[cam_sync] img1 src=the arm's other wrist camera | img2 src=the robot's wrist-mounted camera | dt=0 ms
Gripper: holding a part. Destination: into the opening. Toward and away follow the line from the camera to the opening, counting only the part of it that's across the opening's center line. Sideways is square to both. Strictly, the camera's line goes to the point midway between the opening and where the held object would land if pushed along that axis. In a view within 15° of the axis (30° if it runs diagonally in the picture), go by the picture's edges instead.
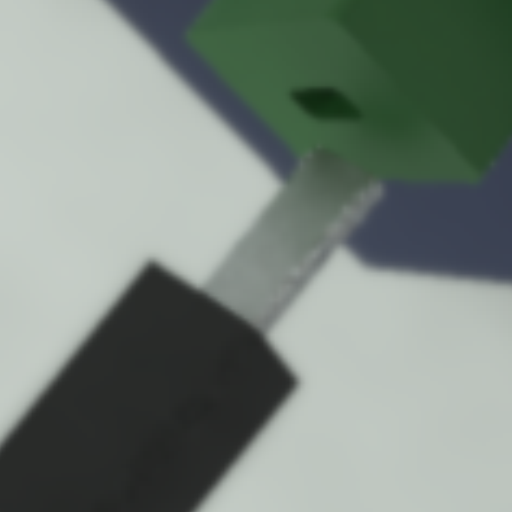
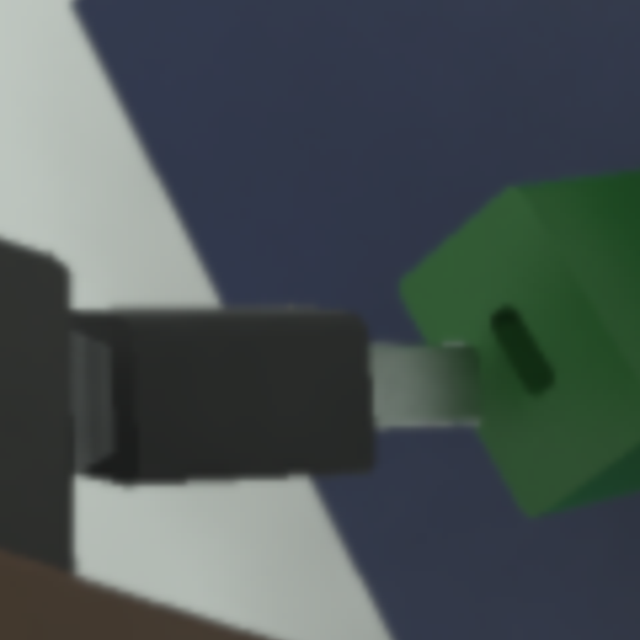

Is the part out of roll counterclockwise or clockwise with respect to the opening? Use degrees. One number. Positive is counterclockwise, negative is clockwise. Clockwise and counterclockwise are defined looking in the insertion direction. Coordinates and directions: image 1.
-31
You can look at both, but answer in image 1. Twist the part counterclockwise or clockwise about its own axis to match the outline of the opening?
counterclockwise
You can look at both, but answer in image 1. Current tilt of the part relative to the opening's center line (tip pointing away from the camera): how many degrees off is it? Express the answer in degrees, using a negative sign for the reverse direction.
-8
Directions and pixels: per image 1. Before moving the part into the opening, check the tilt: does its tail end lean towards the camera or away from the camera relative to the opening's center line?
away
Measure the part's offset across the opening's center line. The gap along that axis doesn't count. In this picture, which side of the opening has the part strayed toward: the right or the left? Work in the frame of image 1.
It has strayed toward the right.
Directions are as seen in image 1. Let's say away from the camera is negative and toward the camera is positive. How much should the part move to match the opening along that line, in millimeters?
+1.5 mm
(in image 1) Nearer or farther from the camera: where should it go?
nearer
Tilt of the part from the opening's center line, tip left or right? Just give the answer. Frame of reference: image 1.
right
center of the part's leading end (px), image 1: (350, 167)
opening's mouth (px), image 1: (325, 104)
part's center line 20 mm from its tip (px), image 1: (123, 446)
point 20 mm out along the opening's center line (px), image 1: (108, 385)
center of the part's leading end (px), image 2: (470, 382)
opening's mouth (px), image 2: (521, 350)
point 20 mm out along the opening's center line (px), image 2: (280, 396)
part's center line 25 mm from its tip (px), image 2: (128, 394)
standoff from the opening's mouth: 1.5 mm
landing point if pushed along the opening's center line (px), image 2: (487, 379)
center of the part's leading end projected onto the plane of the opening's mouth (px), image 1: (365, 146)
